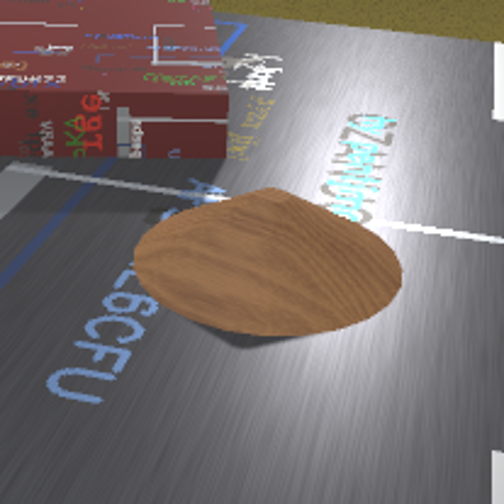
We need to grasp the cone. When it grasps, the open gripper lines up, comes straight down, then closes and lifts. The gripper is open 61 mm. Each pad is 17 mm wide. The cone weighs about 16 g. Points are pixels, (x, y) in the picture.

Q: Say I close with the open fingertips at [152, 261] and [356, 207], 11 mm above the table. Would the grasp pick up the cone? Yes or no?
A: No
